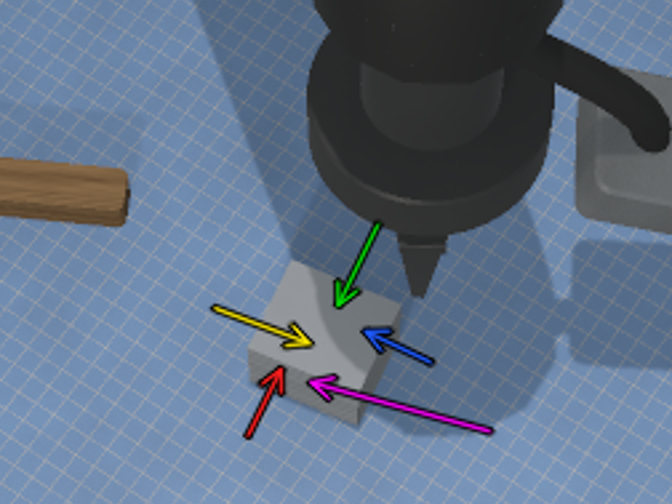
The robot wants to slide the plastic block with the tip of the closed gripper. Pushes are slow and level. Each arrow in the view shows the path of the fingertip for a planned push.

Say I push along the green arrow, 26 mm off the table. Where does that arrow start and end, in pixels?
From [378, 224] to [338, 305]

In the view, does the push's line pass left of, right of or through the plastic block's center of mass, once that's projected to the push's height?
Through it

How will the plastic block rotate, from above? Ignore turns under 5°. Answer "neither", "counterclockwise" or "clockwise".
neither
